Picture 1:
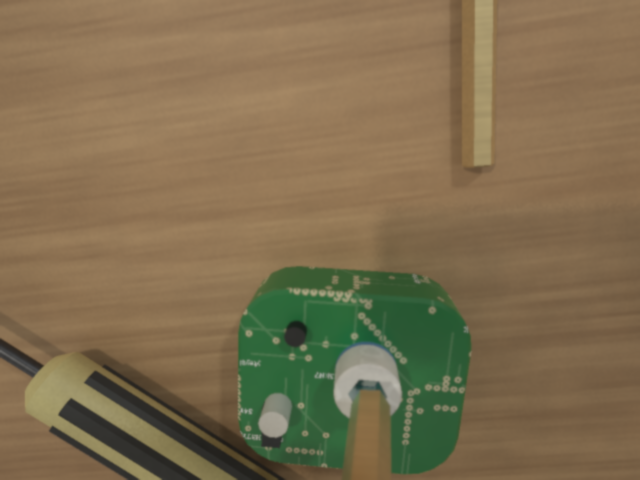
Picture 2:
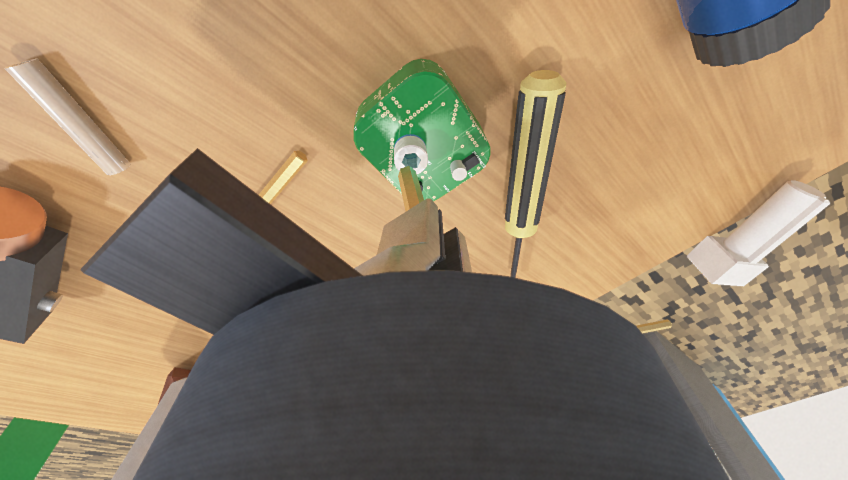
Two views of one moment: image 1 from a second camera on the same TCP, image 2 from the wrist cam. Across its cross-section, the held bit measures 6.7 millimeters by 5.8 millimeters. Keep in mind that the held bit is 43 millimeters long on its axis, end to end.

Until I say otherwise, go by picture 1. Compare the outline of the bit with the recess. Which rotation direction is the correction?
Clockwise

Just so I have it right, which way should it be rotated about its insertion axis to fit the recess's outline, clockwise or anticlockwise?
Clockwise

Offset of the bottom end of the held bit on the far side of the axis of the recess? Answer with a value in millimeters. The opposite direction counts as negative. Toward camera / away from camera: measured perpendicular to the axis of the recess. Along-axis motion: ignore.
-2.4

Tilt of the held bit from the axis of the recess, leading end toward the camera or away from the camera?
Toward

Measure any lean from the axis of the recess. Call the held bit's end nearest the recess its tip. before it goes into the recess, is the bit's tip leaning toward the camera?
yes

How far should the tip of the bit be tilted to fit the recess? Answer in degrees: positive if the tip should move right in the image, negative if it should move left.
-5.1°
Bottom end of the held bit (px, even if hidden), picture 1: (370, 403)
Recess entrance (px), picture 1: (367, 395)
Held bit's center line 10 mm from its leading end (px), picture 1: (368, 446)
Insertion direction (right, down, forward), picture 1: [0.07, -0.24, 0.97]
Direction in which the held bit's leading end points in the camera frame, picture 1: [0.15, -0.29, 0.94]
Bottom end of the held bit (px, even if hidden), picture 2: (406, 172)
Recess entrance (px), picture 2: (411, 161)
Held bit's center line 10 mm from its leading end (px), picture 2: (410, 189)
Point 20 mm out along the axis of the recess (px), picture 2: (414, 192)
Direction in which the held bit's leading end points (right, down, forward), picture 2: [-0.18, -0.69, 0.70]
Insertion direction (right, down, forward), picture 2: [-0.08, -0.68, 0.73]
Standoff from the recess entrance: 5.8 mm
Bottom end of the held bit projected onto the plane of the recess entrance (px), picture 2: (406, 164)
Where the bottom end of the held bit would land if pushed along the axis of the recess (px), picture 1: (369, 384)

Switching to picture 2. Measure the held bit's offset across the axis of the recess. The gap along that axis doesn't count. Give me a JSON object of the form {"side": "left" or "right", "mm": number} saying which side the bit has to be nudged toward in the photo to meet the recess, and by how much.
{"side": "right", "mm": 2.1}

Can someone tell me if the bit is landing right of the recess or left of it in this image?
It's landing left of it.
